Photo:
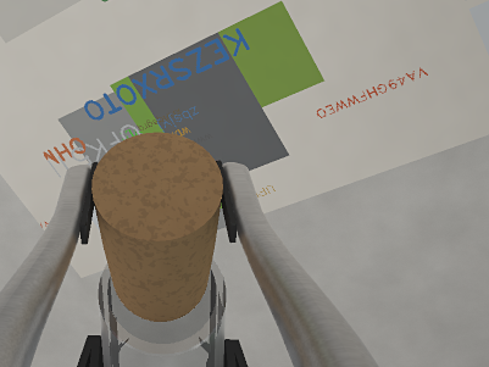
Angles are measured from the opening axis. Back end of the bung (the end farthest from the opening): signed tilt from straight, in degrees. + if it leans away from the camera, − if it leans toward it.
-9°
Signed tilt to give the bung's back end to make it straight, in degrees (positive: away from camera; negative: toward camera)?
+9°
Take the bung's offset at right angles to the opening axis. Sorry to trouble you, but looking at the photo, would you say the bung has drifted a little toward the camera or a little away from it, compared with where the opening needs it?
away
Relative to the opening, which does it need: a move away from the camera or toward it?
toward
